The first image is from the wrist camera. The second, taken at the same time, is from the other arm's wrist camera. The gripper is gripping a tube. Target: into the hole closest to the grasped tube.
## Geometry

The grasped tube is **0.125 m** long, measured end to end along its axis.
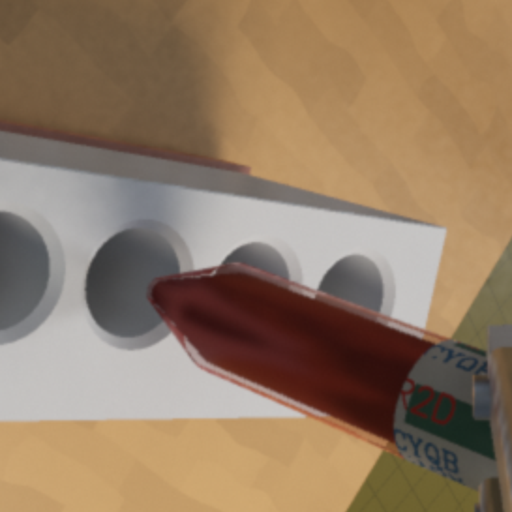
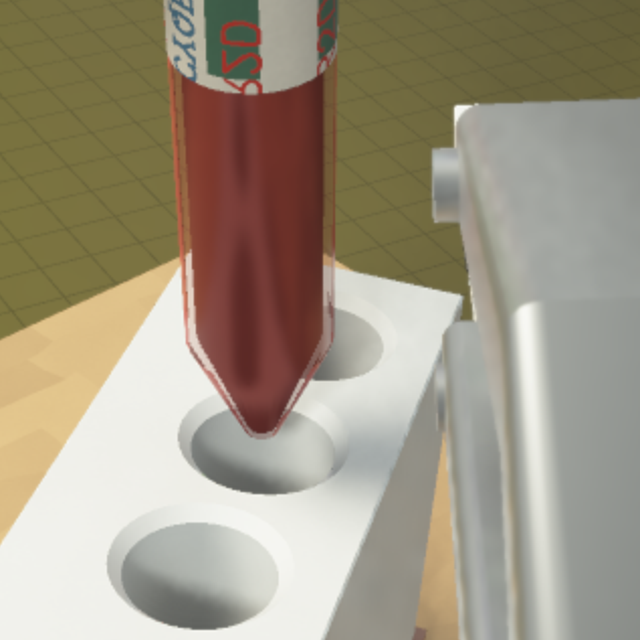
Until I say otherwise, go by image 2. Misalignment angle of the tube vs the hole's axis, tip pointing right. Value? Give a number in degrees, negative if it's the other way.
4
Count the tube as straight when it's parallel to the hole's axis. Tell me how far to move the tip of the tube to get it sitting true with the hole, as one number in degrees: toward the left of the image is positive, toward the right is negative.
4°
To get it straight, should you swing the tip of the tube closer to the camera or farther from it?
closer
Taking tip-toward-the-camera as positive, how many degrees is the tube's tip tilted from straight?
-7 degrees
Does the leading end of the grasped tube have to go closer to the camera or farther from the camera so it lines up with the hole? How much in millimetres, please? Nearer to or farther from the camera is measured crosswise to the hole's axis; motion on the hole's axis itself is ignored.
Farther, 1 mm
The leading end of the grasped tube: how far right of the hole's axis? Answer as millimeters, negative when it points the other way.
0
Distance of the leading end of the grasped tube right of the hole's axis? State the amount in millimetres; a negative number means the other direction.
0
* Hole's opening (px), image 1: [140, 285]
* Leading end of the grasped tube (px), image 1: [157, 290]
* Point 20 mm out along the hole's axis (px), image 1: [207, 312]
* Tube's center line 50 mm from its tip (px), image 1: [373, 377]
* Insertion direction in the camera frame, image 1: [-0.70, -0.31, 0.65]
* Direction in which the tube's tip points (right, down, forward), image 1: [-0.78, -0.34, 0.53]
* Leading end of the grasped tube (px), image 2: [262, 426]
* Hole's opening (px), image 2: [263, 438]
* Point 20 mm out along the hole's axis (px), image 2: [272, 320]
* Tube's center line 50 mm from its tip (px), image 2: [254, 129]
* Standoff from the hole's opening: 3 mm
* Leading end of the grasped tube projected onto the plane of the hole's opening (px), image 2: [260, 445]
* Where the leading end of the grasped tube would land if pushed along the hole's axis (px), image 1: [146, 286]
